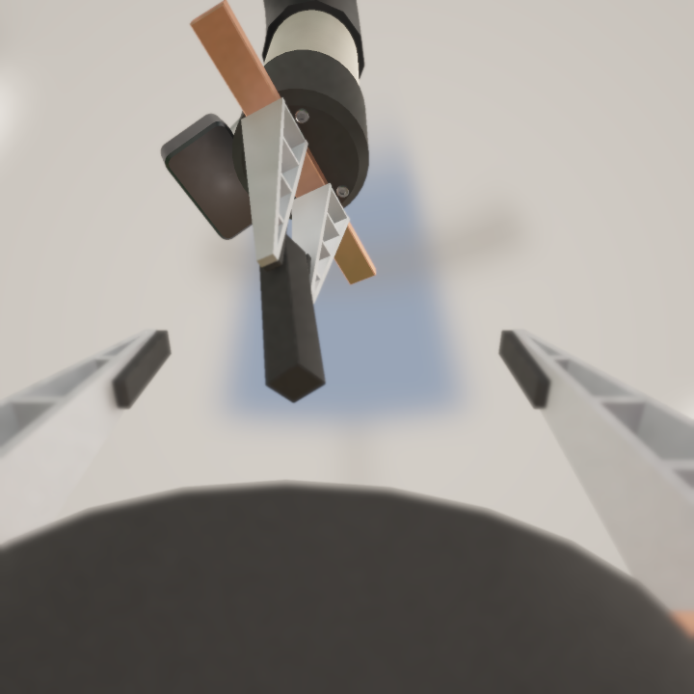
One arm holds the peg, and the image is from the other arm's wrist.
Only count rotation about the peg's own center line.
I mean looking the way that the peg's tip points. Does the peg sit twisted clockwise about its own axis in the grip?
Yes
